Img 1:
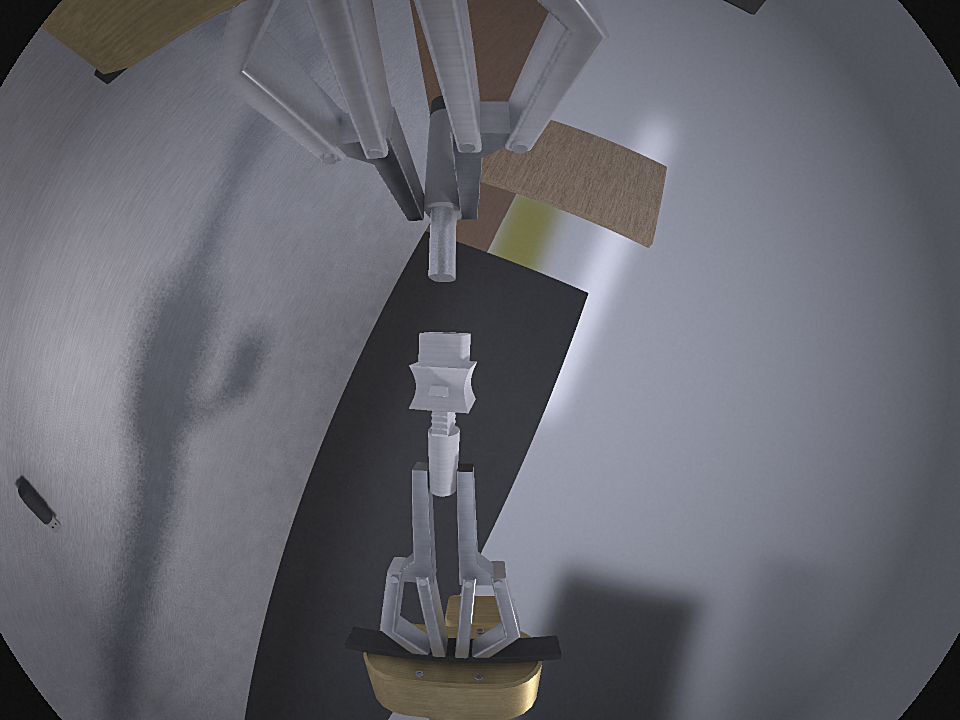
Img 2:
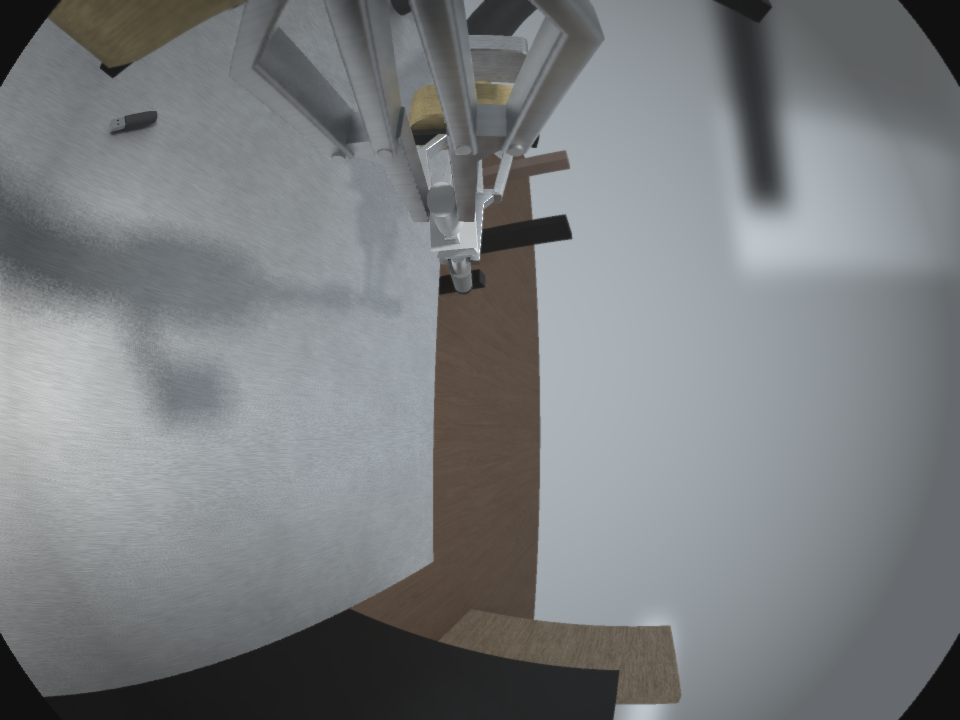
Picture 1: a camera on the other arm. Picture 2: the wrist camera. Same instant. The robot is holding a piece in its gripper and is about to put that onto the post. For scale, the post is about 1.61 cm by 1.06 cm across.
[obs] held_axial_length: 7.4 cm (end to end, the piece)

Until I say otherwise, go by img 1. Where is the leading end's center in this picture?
(446, 333)

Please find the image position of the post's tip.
(442, 278)

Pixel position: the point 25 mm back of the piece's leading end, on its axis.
(444, 389)

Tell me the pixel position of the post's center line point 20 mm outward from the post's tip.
(441, 322)

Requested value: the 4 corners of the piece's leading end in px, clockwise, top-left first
(418, 333), (432, 331), (471, 333), (463, 334)

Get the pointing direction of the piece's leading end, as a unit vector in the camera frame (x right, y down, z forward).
[0.04, -0.99, -0.11]

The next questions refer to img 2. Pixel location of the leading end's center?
(458, 239)

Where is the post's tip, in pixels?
(457, 252)

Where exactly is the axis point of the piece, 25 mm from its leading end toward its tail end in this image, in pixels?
(454, 229)

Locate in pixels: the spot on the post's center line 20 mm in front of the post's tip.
(455, 242)

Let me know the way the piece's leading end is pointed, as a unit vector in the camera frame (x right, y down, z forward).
[0.04, -0.10, 0.99]

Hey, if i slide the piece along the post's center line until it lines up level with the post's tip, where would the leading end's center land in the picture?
(460, 251)

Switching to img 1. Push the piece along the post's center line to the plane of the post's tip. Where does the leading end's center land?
(447, 277)

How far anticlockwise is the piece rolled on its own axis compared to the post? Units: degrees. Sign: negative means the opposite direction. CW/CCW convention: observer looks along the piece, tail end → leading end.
-3

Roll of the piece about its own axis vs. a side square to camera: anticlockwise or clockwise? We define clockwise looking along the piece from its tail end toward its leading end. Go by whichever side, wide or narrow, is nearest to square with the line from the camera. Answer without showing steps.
Anticlockwise

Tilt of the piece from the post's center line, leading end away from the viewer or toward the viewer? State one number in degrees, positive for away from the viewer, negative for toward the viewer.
-6

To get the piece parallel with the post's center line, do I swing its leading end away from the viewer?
Yes

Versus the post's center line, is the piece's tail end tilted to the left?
Yes

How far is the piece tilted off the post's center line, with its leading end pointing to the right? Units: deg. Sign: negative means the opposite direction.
2

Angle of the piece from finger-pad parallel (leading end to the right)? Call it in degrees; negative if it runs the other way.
2

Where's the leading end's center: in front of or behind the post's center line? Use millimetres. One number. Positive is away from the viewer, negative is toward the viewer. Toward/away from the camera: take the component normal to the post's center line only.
-0.6

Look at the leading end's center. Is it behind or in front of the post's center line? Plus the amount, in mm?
0.6 mm in front

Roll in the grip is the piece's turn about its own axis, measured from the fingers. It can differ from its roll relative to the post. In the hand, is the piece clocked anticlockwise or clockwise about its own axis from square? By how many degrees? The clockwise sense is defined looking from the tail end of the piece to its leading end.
5° anticlockwise

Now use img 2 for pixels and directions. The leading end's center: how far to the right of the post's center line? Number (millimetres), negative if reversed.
2.2

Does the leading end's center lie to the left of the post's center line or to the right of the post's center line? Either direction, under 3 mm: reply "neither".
neither

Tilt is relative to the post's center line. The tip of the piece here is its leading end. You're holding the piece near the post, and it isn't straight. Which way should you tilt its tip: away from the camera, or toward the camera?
toward

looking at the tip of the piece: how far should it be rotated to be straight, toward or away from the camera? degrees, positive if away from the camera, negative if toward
-5°
